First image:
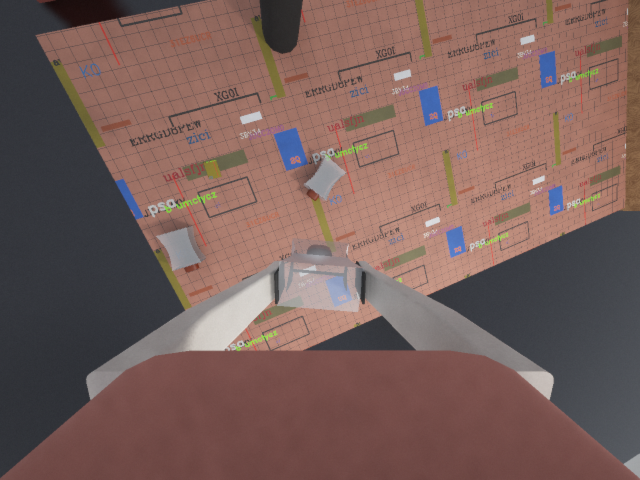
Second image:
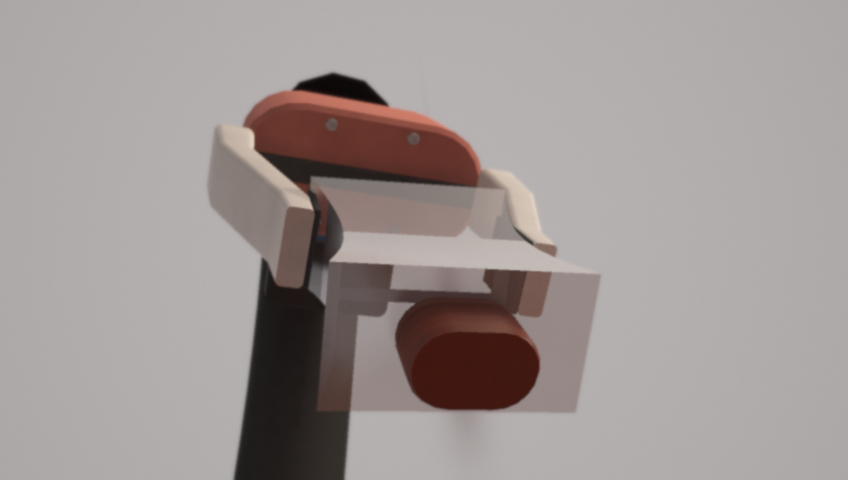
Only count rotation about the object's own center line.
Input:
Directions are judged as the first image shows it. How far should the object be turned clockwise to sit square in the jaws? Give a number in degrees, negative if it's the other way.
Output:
-5
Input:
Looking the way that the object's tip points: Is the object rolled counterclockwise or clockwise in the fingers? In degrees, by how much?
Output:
Clockwise, 5°
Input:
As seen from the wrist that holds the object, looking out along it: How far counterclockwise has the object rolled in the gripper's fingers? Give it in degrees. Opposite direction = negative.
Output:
-5
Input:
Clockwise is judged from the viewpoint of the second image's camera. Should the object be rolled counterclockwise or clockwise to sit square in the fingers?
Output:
Clockwise
